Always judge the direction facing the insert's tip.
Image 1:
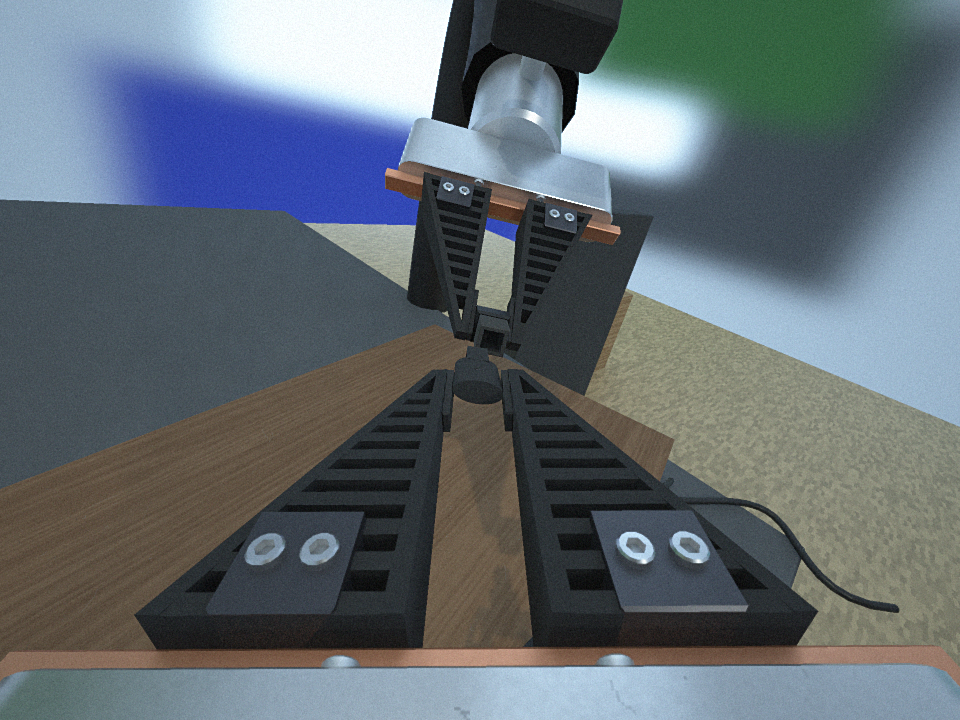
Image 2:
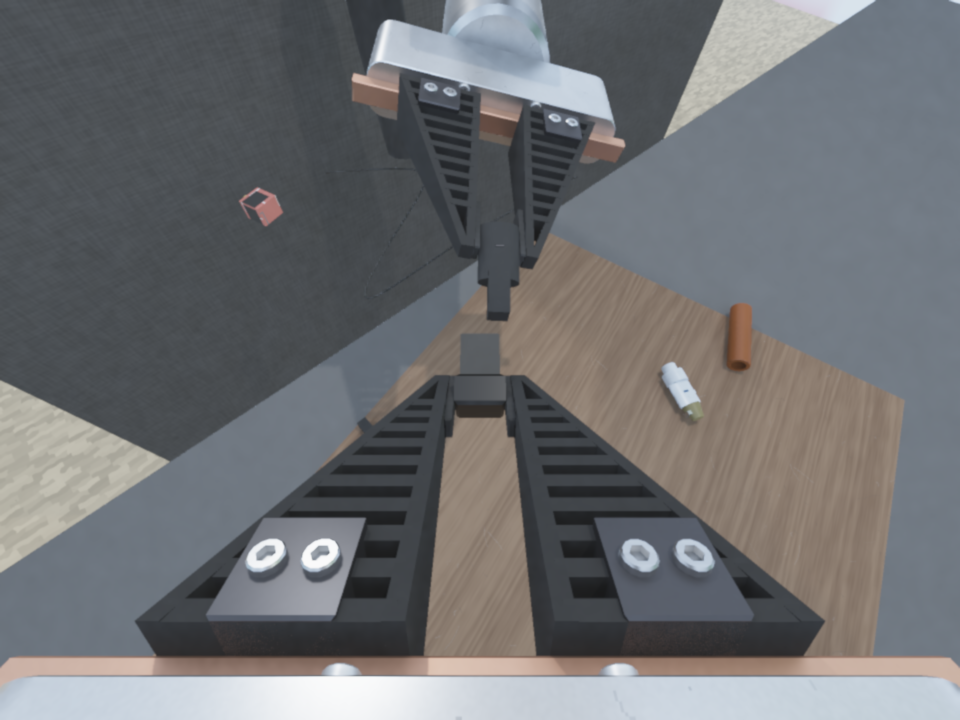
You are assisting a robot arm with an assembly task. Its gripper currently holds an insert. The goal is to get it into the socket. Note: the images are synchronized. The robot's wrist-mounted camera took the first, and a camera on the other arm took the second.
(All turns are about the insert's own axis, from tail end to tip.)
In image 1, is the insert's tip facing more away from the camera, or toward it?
Away
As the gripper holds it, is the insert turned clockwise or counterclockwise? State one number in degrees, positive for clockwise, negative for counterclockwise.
-10
